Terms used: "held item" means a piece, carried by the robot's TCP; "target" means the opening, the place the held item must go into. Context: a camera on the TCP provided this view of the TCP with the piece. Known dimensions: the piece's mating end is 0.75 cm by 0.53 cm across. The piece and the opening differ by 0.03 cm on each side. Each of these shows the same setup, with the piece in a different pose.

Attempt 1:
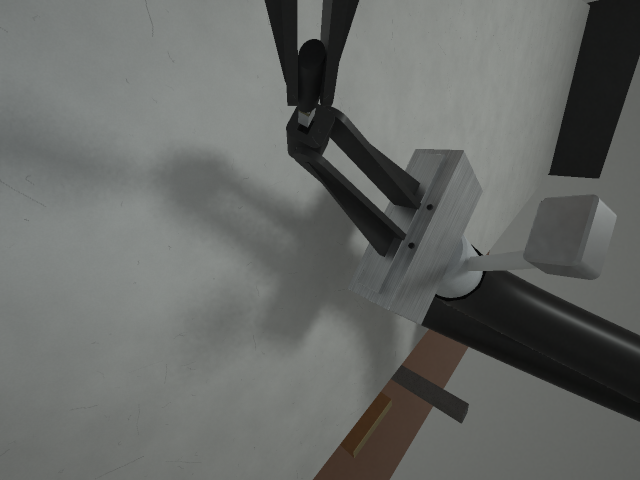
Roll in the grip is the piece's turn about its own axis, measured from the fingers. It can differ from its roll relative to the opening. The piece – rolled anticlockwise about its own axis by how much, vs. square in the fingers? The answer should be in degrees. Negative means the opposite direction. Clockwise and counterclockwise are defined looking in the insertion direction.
-29
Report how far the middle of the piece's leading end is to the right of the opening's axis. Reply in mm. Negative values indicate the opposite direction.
0
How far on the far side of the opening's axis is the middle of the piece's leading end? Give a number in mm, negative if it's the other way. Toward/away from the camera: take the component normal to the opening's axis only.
0
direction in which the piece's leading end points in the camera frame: [-0.09, 0.05, 1.00]

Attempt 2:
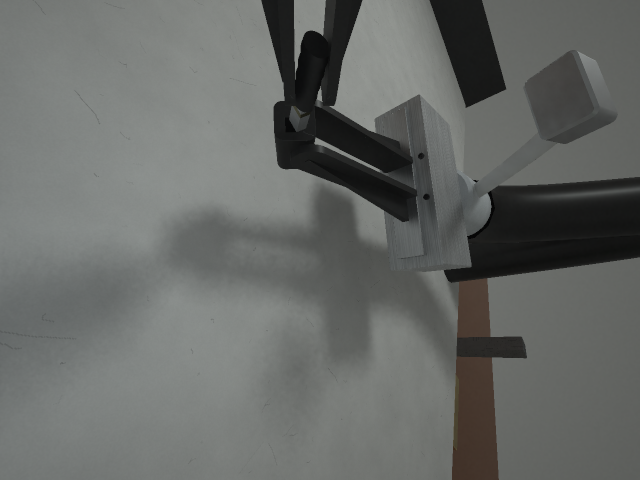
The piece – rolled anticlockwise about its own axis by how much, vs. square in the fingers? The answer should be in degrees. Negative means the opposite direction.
27
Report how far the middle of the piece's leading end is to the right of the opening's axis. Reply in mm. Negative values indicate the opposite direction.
3
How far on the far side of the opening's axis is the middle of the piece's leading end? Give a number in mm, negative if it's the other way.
-2
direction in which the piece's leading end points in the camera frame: [-0.22, 0.20, 0.96]

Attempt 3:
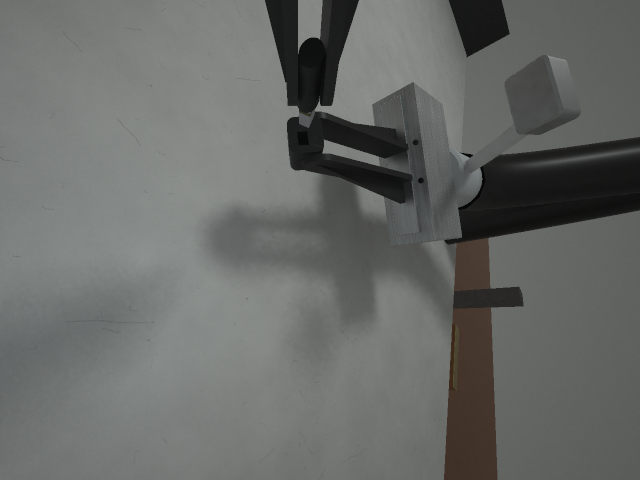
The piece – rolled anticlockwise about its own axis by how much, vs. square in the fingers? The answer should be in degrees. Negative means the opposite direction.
-25
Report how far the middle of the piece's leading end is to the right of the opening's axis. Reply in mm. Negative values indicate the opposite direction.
1
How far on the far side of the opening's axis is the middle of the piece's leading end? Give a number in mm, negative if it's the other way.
-3
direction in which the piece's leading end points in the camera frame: [-0.08, 0.07, 0.99]

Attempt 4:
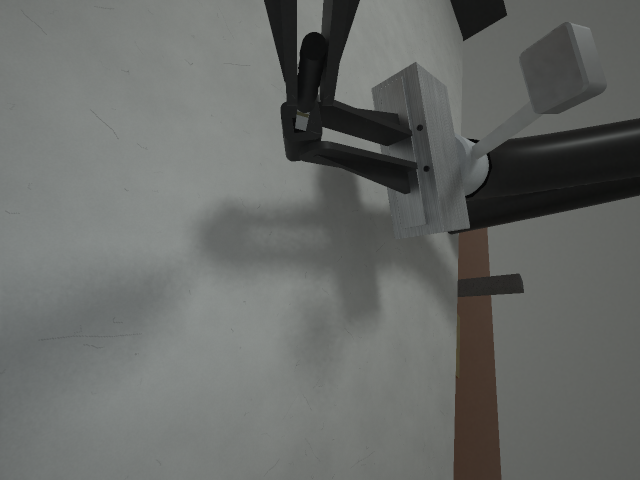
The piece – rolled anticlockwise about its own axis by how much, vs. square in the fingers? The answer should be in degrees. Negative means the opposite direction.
-14
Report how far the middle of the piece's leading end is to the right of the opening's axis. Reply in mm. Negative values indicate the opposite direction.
2
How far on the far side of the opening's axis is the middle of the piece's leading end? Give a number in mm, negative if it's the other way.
-4
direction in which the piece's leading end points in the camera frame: [-0.15, 0.17, 0.97]

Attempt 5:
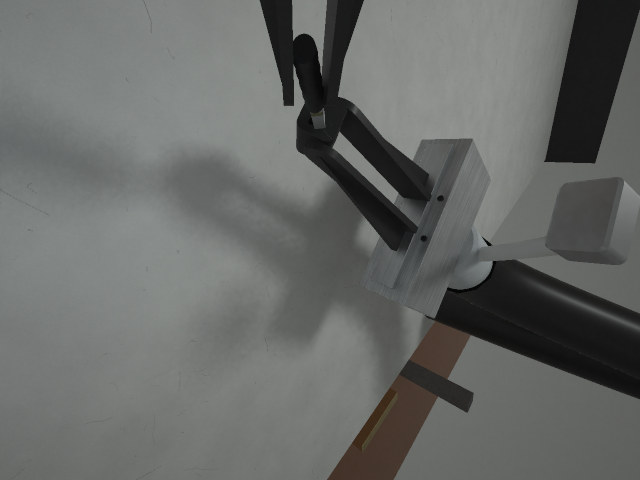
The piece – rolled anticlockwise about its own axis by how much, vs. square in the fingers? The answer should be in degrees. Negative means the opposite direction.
-1
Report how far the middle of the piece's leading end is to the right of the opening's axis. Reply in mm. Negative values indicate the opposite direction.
2
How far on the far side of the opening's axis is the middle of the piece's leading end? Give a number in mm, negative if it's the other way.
-2
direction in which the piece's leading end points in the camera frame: [0.12, 0.13, 0.98]

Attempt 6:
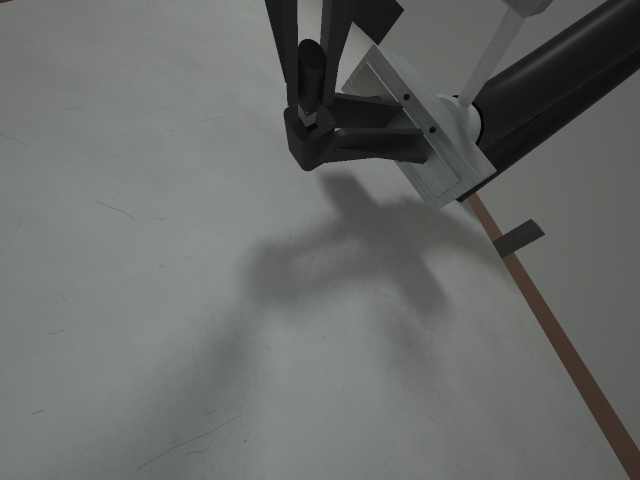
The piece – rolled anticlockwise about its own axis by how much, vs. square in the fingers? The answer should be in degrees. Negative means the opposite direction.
28
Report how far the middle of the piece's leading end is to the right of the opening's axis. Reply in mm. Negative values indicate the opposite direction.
-1
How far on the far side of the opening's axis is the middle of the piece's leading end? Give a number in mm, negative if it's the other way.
2
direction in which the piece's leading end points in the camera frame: [-0.09, 0.05, 1.00]

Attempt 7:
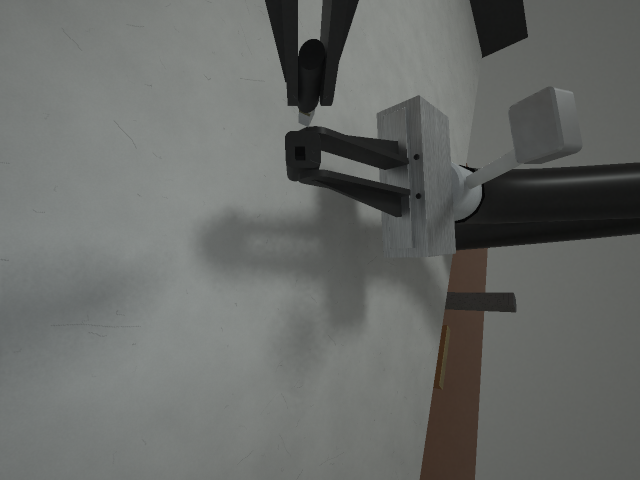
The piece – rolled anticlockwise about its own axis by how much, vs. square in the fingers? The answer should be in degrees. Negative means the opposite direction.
-25
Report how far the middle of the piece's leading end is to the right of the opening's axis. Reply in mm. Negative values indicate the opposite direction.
2
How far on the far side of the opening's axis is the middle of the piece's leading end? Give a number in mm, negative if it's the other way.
8
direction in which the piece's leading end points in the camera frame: [-0.09, 0.05, 1.00]
